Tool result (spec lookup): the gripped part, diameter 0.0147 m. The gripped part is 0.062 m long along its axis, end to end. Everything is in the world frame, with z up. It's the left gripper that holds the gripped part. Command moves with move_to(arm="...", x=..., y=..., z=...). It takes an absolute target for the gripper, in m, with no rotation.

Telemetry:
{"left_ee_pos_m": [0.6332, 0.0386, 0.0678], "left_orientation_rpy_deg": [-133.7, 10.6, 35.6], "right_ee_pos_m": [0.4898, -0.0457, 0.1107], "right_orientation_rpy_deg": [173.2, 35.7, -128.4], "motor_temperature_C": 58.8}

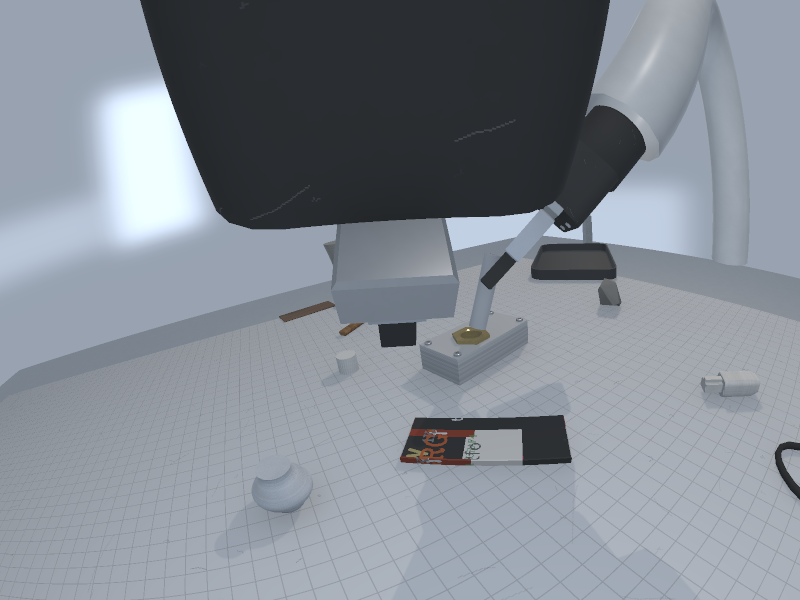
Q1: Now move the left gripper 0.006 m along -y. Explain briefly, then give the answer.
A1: Now at [0.6332, 0.0386, 0.0678]
Move by [0.0000, -0.0060, 0.0000]
x: 0.6332 + 0.0000 = 0.6332
y: 0.0386 - 0.0060 = 0.0326
z: 0.0678 + 0.0000 = 0.0678
So: move_to(arm="left", x=0.6332, y=0.0326, z=0.0678)
